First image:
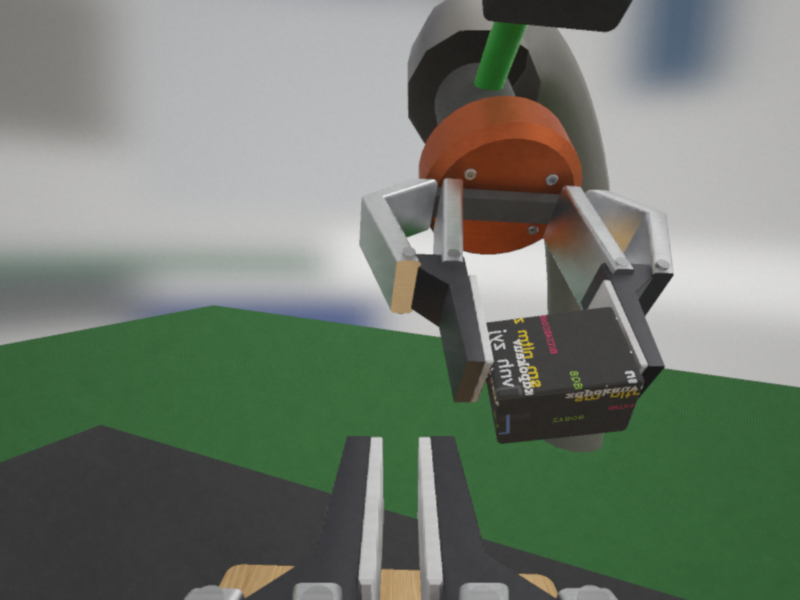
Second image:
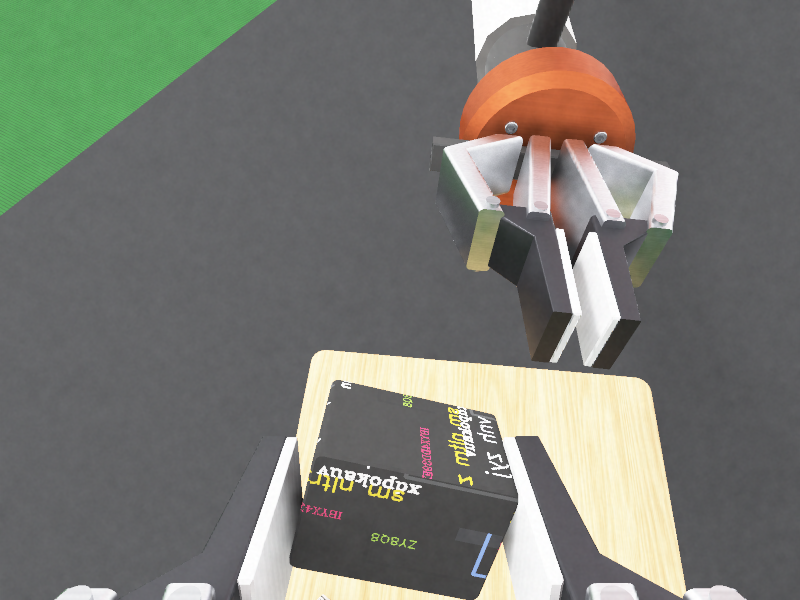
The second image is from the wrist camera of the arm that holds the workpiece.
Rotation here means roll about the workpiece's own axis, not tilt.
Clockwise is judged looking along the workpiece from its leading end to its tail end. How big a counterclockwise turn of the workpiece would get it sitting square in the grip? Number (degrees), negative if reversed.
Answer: -14
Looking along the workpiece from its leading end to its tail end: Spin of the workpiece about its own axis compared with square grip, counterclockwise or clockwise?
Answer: counterclockwise
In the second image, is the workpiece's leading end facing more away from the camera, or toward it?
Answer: away
